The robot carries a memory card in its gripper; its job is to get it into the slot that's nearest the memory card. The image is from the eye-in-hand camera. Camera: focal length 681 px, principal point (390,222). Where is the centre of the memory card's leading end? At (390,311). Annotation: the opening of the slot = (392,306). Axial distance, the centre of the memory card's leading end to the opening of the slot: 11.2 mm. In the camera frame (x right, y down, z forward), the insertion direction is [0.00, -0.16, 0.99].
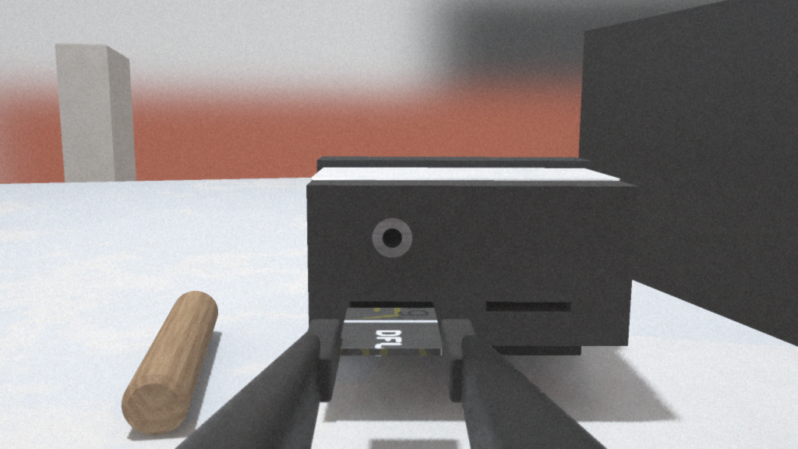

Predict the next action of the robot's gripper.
Move the memory card 1.8 mm away from the viewer. Then guide it straight in.
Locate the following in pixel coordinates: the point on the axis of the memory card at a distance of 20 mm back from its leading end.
(390,334)
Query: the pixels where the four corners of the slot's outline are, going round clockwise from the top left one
(349,301), (434,301), (434,311), (349,311)
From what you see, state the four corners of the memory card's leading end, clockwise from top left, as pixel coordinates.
(347,307), (434,307), (434,315), (347,315)
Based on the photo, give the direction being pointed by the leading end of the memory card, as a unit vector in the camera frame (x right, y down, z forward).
[0.00, -0.16, 0.99]
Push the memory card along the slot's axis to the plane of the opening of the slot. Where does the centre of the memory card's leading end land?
(390,300)
